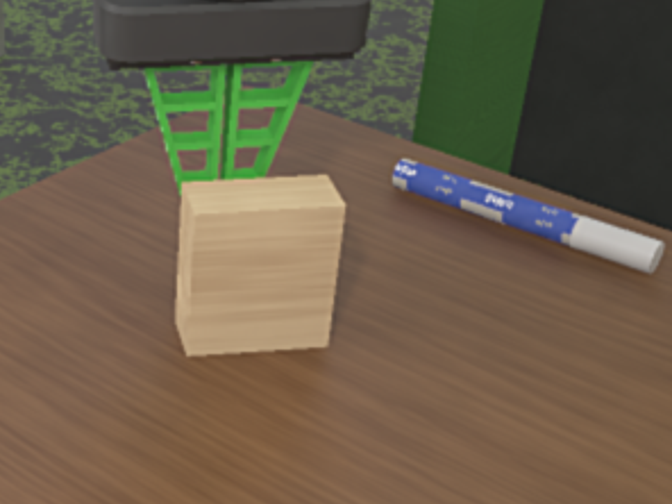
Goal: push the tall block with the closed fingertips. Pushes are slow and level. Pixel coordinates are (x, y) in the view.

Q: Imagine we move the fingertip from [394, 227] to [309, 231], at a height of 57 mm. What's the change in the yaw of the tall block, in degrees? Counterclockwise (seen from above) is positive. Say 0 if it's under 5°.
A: -7
